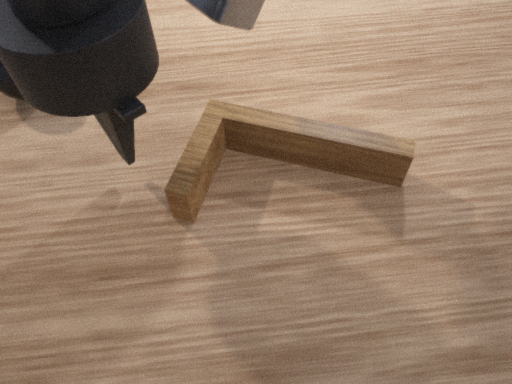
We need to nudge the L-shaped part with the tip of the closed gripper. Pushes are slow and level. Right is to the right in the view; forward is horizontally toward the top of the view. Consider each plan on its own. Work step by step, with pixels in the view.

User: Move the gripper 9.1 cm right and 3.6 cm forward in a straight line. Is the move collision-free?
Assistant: Path of the gripper's tip: [128, 159] to [257, 120]
Height above the table: 1.5 cm to 1.5 cm
After 4.1 cm, a finger hits the L-shaped part at [194, 130].
Answer: No.

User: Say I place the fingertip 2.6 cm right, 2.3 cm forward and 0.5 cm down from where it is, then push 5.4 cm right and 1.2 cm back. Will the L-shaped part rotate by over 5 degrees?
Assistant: Center of mass: [271, 150]
Path: [170, 139] to [242, 151]
Looking along the push, its line passes 0.1 cm left of the center of mass.
That leaves almost no lever to turn it.
Answer: No.

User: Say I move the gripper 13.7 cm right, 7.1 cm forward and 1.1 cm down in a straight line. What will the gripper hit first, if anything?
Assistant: Path of the gripper's tip: [128, 159] to [313, 98]
Height above the table: 1.5 cm to 0.3 cm
After 4.3 cm, a finger hits the L-shaped part at [196, 126].
Answer: The L-shaped part
